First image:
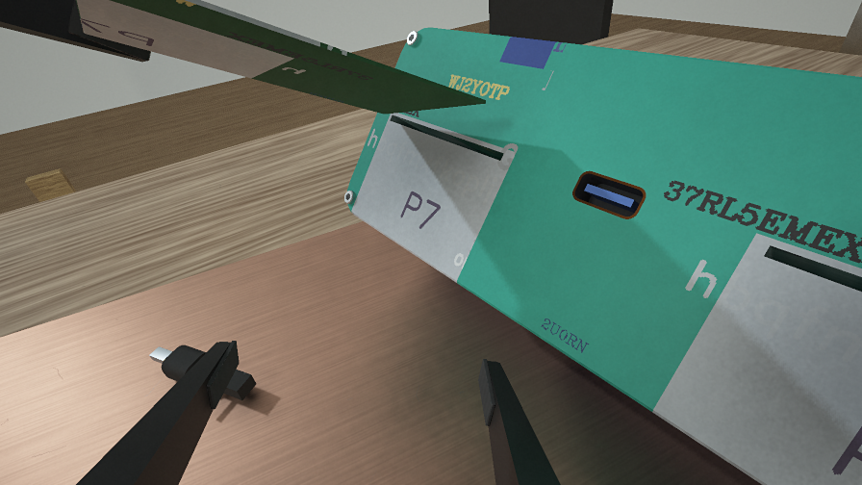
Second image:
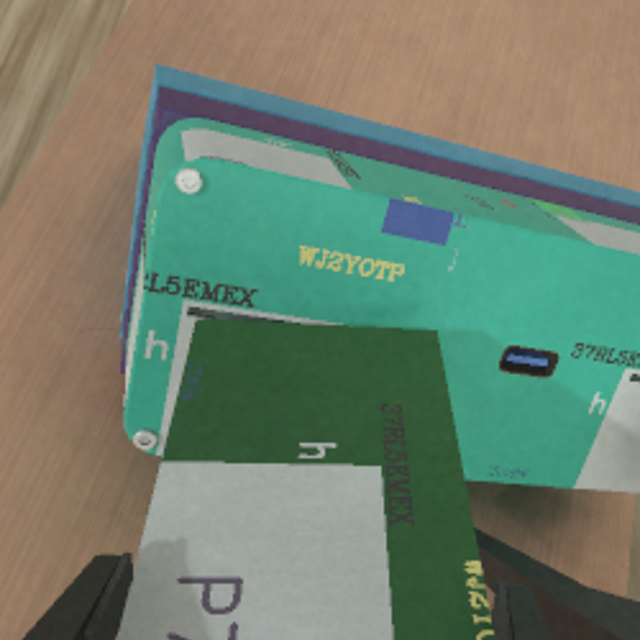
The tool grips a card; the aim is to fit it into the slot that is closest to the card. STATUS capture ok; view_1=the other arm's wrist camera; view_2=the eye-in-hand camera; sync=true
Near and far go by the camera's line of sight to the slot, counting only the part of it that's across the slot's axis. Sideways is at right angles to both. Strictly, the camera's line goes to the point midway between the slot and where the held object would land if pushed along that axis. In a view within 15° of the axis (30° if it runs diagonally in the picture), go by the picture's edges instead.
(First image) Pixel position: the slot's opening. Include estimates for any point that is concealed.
(439, 135)
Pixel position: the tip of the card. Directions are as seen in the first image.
(427, 108)
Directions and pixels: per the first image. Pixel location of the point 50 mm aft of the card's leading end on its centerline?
(265, 59)
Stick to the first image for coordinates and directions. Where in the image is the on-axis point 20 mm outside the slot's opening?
(398, 111)
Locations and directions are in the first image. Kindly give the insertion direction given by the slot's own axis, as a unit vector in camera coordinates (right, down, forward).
[0.64, 0.14, 0.75]
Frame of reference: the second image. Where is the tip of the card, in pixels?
(319, 325)
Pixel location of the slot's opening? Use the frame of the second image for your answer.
(307, 328)
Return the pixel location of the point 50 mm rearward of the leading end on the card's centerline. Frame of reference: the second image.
(316, 478)
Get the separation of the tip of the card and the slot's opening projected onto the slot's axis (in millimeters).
10 mm
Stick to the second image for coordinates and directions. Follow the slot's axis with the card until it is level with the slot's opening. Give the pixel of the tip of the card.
(312, 308)
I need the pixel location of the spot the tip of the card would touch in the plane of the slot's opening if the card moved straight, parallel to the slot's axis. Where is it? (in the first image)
(446, 119)
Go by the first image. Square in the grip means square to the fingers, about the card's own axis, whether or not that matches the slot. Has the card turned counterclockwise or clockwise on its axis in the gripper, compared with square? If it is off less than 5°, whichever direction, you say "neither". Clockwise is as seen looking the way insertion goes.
neither
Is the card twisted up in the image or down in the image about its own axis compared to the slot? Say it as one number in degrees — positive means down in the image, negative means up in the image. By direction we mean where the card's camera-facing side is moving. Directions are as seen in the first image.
-12
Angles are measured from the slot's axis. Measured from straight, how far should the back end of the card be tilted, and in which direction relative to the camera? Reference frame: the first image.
7°, toward the camera
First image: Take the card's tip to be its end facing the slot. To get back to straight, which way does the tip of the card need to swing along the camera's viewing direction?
Away from the camera
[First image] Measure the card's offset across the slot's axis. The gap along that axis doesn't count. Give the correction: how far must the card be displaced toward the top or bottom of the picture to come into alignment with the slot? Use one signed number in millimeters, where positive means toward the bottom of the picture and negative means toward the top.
+5 mm
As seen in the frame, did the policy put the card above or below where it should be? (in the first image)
Above
